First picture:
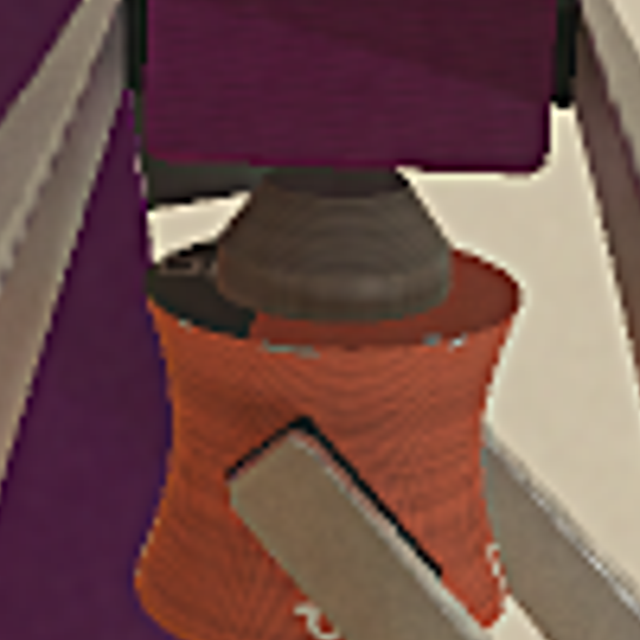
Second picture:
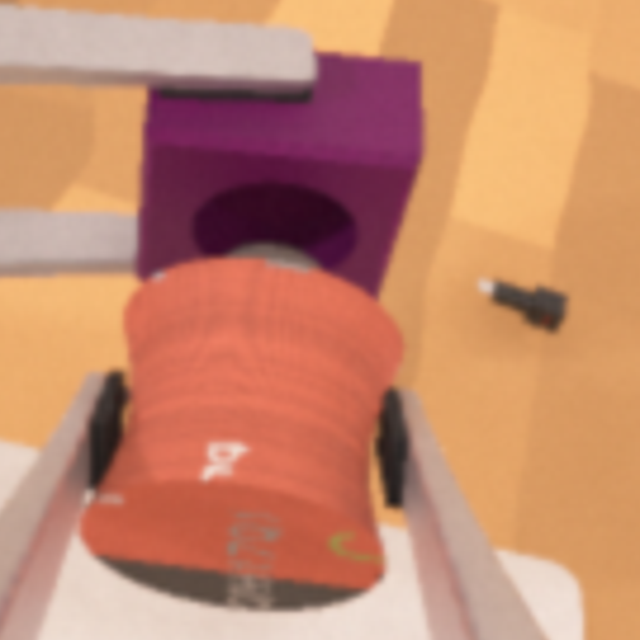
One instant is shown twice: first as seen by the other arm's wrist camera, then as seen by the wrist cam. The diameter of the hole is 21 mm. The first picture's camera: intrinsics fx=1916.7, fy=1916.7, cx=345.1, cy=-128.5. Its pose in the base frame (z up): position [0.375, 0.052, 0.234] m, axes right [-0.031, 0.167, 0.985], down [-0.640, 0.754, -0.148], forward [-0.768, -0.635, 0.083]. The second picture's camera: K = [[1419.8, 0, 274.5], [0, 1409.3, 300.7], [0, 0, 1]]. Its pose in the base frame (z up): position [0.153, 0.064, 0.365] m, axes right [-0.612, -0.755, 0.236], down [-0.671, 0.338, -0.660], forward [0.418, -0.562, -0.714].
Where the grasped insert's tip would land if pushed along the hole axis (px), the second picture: [274, 233]
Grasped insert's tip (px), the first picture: [337, 178]
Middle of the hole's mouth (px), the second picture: [274, 233]

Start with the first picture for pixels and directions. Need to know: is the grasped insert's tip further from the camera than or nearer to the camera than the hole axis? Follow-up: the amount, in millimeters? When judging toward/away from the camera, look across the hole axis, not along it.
0 mm

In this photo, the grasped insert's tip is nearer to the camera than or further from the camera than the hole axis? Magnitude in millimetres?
0 mm
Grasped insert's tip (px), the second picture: [272, 275]

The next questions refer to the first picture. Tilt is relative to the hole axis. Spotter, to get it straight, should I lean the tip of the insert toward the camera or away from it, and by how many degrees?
Toward the camera, 4.5°

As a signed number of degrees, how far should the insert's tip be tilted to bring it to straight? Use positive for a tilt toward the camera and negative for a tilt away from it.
+4.5°
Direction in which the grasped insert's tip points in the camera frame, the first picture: [0.04, -0.99, -0.10]
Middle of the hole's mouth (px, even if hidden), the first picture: [338, 108]
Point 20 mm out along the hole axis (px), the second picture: [268, 370]
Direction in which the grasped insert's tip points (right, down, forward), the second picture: [0.12, -0.82, 0.55]
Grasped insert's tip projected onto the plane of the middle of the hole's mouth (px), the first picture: [339, 108]
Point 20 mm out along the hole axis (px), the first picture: [330, 322]
